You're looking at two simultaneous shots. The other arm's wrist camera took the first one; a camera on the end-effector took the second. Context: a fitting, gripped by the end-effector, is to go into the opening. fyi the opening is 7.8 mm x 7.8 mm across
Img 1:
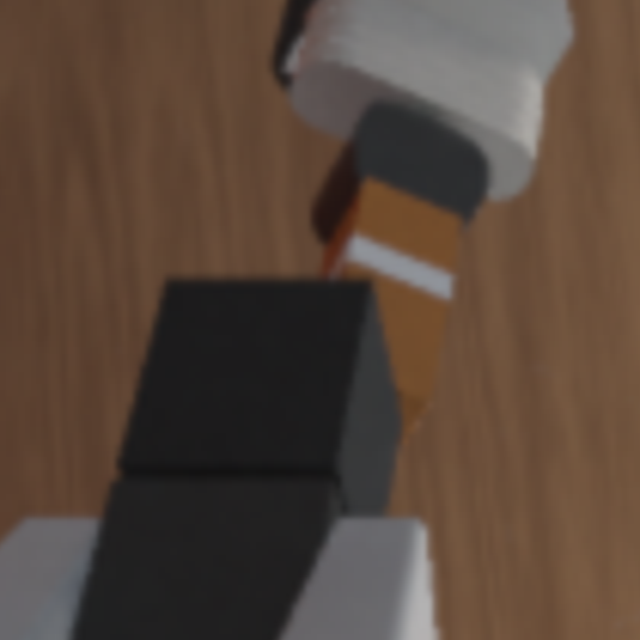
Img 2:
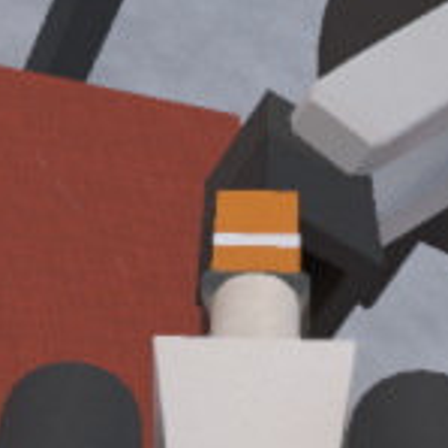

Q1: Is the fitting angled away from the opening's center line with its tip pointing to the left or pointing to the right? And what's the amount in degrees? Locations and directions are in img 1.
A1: 0 degrees

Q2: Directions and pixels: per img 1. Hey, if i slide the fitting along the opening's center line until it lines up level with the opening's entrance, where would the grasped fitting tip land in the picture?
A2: (358, 416)

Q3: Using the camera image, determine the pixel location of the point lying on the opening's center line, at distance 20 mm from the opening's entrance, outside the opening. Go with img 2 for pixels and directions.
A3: (292, 393)

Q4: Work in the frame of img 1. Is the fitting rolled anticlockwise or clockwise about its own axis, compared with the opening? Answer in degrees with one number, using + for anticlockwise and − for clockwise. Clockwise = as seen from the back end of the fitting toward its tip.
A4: 31

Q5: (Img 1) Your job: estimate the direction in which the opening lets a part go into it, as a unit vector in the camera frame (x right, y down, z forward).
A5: [0.00, 0.76, -0.65]

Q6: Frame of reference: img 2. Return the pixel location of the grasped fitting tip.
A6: (256, 225)

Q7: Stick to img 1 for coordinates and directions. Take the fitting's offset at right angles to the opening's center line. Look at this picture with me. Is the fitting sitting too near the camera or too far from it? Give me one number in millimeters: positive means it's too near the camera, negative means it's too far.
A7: -4.6 mm

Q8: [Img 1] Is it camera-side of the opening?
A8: No.

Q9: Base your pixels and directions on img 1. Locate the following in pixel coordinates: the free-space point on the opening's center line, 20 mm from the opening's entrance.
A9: (331, 151)

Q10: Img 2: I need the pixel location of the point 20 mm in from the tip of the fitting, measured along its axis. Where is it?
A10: (254, 326)

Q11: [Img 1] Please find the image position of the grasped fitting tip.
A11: (358, 414)

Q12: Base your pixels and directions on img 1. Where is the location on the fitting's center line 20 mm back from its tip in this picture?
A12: (396, 215)

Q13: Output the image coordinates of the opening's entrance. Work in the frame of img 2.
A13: (289, 286)

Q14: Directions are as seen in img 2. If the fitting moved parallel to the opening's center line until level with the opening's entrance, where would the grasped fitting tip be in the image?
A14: (256, 225)

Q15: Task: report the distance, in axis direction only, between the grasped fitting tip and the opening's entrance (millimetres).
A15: 0.2

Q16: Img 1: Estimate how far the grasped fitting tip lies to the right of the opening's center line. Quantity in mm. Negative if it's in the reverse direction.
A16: 5.2

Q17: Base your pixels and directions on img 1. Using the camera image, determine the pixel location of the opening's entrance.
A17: (287, 351)

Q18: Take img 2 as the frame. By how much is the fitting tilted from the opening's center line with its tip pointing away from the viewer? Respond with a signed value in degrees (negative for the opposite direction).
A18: 0

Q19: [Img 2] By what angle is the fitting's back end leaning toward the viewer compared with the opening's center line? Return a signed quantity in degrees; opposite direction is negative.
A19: 0
